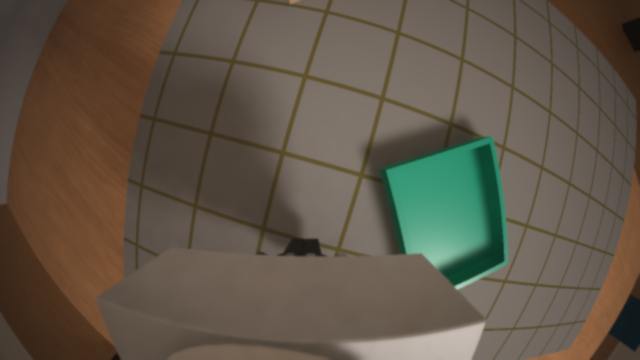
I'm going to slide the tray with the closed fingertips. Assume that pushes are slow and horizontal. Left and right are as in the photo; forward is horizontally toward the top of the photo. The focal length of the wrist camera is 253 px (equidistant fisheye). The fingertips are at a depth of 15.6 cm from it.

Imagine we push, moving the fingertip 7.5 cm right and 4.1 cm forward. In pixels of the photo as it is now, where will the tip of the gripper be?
(422, 190)

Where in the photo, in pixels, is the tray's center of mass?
(451, 220)

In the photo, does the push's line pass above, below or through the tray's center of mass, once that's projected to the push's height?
Above it

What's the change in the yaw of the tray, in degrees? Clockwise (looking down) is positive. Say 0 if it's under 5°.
22
